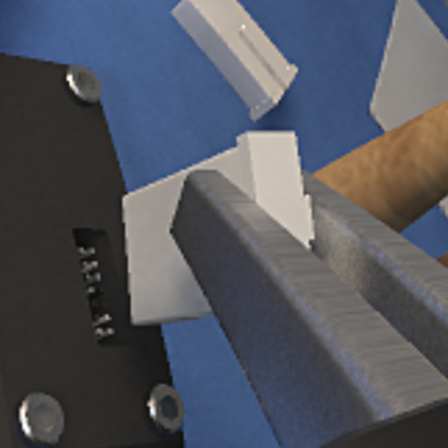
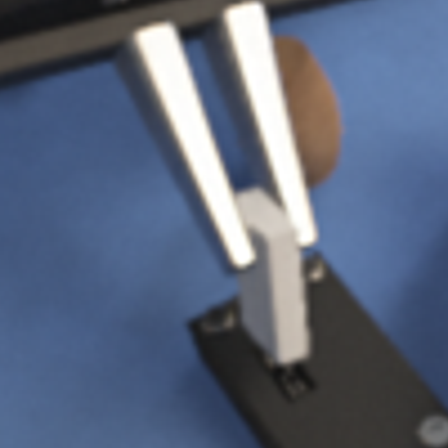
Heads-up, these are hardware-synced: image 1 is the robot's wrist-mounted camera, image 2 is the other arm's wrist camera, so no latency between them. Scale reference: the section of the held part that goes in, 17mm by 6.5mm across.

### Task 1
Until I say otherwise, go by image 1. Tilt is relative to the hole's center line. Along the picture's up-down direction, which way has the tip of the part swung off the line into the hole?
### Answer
Upward

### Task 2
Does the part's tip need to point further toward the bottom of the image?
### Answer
Yes

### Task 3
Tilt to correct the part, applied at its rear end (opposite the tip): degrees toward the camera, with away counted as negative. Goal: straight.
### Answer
-19°
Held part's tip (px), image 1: (147, 259)
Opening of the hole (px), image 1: (103, 286)
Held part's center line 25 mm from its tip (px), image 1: (260, 226)
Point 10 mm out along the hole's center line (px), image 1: (150, 257)
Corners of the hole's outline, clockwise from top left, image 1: (71, 227), (106, 229), (133, 345), (97, 346)
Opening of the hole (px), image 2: (283, 366)
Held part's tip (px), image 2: (275, 340)
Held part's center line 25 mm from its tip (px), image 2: (264, 231)
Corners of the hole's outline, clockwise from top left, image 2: (248, 346), (277, 331), (318, 387), (289, 403)
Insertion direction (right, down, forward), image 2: [0.09, 0.67, 0.74]
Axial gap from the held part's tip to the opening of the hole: 9 mm
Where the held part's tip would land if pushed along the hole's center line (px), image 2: (283, 366)
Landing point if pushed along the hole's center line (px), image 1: (103, 286)

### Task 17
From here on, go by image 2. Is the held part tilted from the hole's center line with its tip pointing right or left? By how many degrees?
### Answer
Left, 9°

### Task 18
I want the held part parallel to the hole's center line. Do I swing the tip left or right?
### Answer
Right

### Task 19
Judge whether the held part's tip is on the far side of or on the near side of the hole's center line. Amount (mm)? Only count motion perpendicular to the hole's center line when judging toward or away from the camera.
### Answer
0 mm
